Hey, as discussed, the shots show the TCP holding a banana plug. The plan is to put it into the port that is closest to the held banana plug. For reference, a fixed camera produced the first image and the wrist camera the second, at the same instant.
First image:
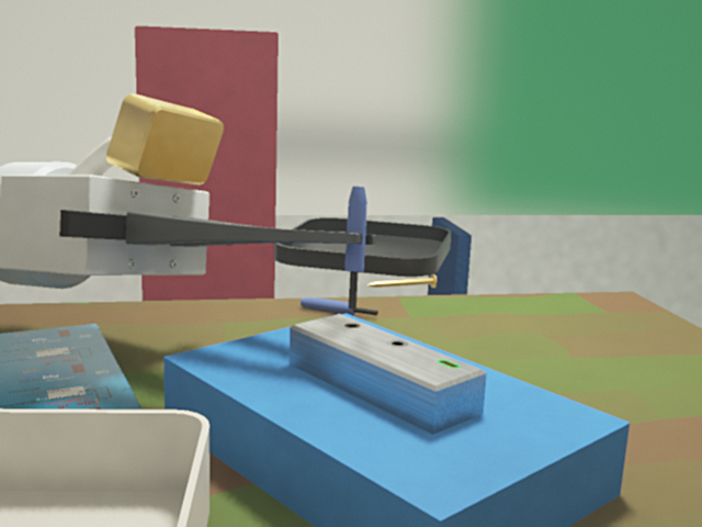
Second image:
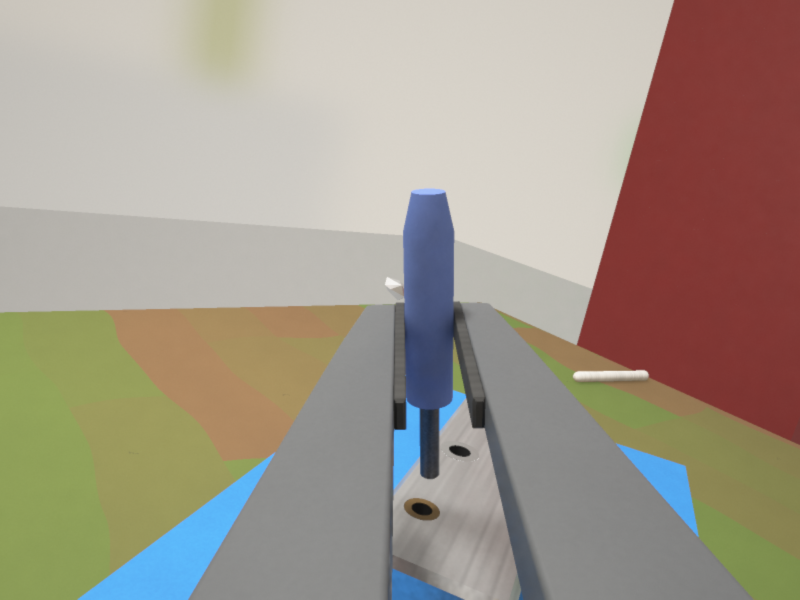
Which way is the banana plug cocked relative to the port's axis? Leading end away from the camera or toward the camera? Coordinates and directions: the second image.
away
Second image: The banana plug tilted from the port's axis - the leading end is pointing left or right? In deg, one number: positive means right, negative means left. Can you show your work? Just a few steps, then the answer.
Leading end at [429, 475]
50 mm back along its center line: [428, 237]
If it were straight, that would be at [485, 237]
The difference has a component of 53.6 px left
At about 5.54 px/mm, that's 53.6 / 5.54 = 9.7 mm
Its top leans asin(9.7 / 50) = 11° that way, so its leading end points right
=> +11
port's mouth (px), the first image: [352, 325]
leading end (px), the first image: [352, 309]
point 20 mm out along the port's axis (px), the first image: [354, 285]
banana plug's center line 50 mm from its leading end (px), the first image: [357, 203]
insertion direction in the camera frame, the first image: [-0.04, 0.97, 0.25]
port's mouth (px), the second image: [421, 509]
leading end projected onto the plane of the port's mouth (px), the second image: [421, 510]
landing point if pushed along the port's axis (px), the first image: [351, 325]
